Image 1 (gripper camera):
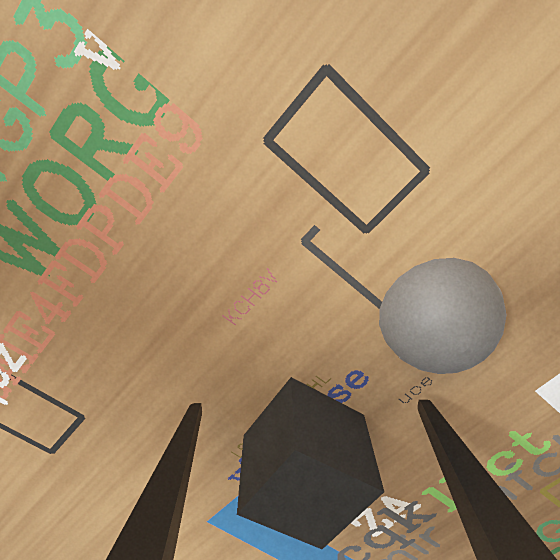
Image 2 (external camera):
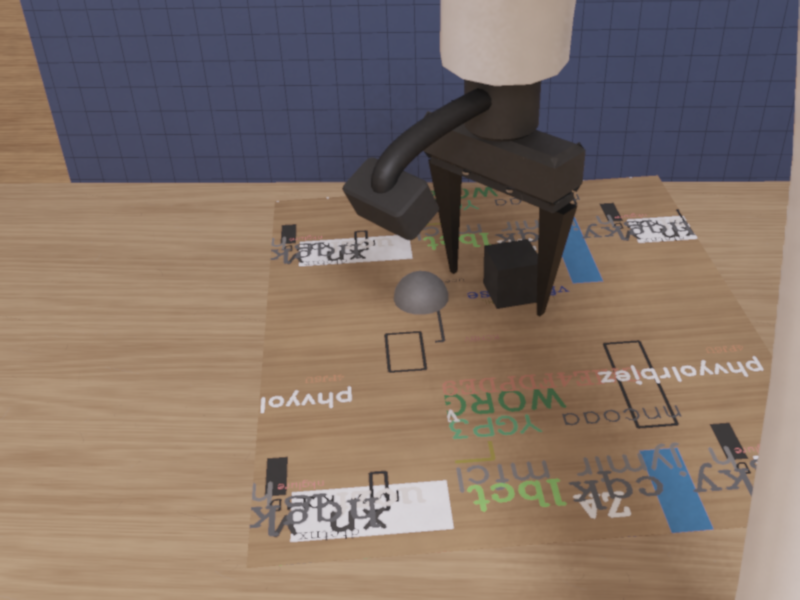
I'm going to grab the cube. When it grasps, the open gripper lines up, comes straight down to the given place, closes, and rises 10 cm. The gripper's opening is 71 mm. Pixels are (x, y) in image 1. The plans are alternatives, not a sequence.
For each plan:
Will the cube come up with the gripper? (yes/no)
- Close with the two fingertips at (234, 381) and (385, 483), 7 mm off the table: yes
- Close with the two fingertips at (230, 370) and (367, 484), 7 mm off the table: yes
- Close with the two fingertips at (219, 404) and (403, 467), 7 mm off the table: yes
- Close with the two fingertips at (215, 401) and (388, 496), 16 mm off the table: yes
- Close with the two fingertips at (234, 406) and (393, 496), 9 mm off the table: yes
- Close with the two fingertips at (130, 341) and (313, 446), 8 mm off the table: no
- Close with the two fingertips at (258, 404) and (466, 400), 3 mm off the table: no
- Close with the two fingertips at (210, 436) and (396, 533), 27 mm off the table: yes
